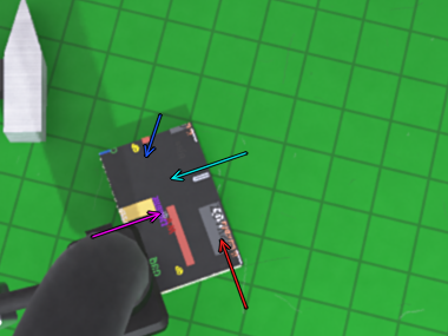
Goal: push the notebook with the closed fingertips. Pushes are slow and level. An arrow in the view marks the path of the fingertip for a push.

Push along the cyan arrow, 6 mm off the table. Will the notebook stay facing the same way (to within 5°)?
No
